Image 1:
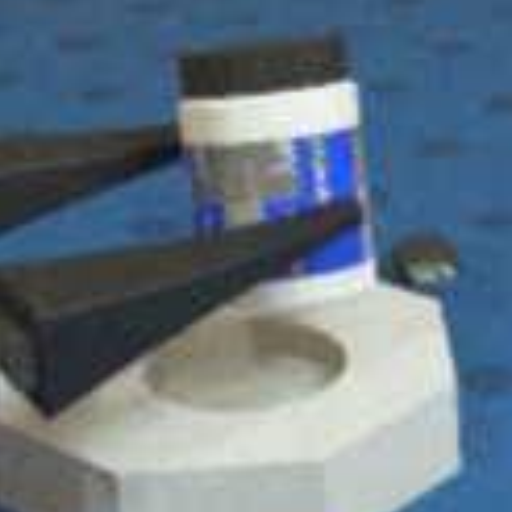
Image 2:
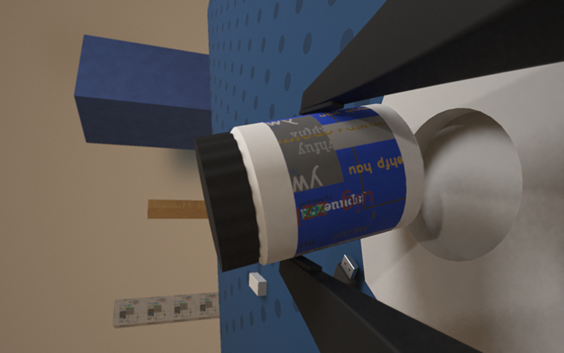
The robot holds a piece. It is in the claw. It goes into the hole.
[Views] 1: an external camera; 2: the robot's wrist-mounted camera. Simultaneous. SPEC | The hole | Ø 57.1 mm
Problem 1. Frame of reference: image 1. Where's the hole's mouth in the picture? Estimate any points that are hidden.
(245, 364)
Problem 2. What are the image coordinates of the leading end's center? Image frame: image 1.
(289, 297)
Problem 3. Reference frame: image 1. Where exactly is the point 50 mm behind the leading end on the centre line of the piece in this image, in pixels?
(269, 118)
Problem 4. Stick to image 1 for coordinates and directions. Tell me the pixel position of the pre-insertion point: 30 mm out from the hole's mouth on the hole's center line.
(237, 265)
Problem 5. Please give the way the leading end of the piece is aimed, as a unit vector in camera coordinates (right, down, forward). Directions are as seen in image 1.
[0.11, 0.99, 0.09]
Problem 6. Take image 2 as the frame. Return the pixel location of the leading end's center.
(386, 165)
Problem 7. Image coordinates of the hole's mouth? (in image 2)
(448, 184)
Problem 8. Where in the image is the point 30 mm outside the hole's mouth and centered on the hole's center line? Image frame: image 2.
(381, 181)
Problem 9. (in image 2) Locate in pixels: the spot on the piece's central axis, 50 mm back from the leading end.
(264, 192)
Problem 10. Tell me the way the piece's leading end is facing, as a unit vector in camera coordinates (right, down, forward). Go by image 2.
[0.95, -0.20, 0.26]
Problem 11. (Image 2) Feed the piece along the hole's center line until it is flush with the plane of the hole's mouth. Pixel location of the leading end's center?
(425, 168)
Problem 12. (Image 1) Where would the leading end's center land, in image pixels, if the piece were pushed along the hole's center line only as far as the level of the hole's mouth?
(293, 360)
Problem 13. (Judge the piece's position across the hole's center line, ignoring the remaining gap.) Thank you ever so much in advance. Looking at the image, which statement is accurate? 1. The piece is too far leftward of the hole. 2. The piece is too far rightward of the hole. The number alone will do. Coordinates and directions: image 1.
2
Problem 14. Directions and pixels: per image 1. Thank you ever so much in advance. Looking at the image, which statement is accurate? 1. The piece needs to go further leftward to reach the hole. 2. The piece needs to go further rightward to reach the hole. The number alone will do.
1
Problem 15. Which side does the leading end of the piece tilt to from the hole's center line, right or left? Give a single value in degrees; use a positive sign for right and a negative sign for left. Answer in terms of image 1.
2
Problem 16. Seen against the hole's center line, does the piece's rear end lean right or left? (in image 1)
left
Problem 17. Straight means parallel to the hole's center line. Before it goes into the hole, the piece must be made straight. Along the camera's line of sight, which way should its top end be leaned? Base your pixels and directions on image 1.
Toward the camera
